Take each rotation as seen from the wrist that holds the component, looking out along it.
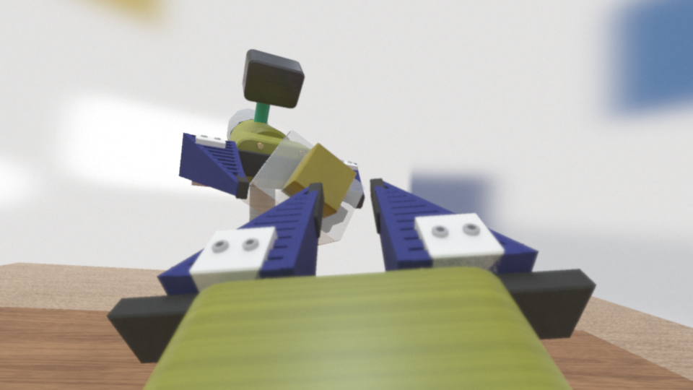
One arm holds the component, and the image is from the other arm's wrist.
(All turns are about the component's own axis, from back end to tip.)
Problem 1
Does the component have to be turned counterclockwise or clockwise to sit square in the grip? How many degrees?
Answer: 31° clockwise
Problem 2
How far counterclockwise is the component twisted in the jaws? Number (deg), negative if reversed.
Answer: 31
